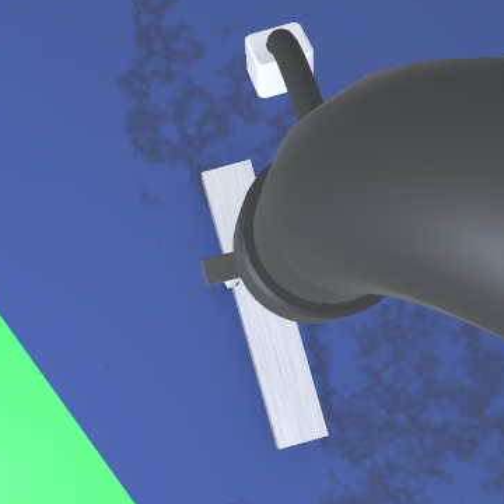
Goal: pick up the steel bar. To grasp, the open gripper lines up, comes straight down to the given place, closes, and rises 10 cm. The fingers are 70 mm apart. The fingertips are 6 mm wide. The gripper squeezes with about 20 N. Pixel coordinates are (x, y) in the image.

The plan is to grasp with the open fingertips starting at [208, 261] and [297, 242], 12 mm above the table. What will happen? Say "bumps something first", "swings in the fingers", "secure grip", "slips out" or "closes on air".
swings in the fingers
